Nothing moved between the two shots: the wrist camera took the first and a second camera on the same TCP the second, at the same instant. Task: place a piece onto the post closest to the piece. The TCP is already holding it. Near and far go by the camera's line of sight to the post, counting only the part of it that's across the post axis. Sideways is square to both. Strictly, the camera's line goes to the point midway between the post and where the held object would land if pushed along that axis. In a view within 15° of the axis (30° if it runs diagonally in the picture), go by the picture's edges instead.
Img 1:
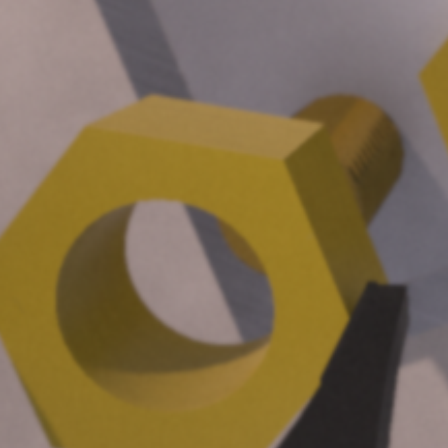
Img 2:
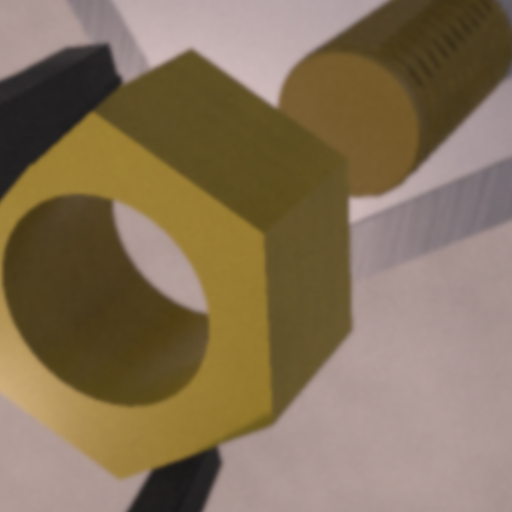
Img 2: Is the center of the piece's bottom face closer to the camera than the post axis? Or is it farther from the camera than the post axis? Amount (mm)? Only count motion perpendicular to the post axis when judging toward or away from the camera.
3 mm farther
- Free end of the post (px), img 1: (287, 212)
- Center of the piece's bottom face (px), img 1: (220, 252)
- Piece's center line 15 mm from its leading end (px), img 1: (181, 291)
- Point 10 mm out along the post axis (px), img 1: (270, 230)
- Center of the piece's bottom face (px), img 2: (204, 222)
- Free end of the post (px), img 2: (347, 125)
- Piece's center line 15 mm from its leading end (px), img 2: (132, 279)
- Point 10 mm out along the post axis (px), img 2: (317, 150)
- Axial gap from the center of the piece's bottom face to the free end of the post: 33 mm
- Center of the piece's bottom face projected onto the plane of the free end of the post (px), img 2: (324, 126)
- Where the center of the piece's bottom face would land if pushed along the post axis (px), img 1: (286, 189)
